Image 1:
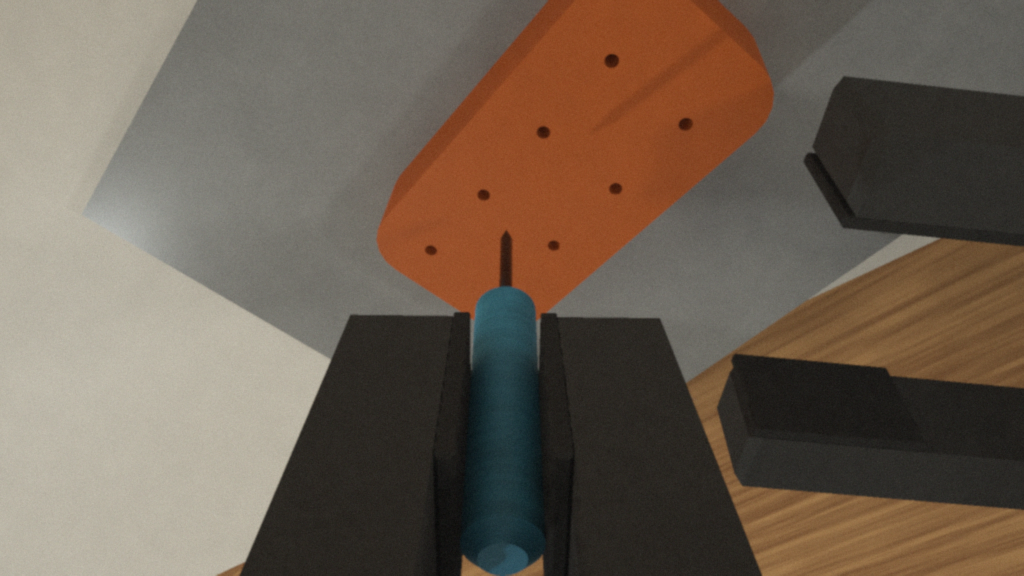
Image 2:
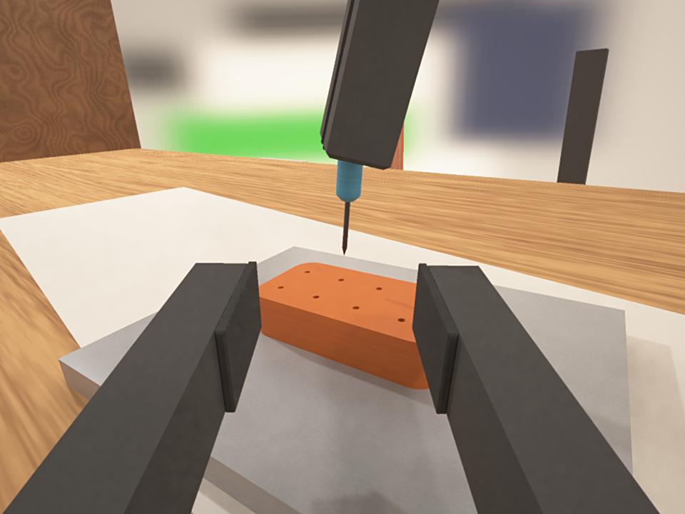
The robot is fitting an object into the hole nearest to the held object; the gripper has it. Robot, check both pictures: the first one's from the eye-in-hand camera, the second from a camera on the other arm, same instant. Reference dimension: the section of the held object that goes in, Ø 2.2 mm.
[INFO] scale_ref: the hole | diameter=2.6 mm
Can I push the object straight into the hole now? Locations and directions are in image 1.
Not yet. Swing the object's rear end 4° left and 6° farther from the camera, pivoting on its tip. Shift the object 6 mm left and 2 mm farther from the camera. Then push it straight in.
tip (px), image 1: (506, 230)
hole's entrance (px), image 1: (483, 195)
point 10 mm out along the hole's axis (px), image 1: (477, 223)
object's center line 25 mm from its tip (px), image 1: (505, 309)
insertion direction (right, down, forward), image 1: [0.08, -0.63, 0.77]
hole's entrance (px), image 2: (341, 279)
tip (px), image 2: (344, 255)
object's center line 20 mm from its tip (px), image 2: (347, 208)
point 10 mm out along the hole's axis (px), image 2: (340, 258)
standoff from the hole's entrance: 14 mm
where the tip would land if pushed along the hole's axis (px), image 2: (345, 285)
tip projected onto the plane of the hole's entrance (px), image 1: (512, 191)
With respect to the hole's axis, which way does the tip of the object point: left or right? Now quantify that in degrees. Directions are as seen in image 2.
5° left
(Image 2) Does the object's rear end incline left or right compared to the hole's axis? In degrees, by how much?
5° right
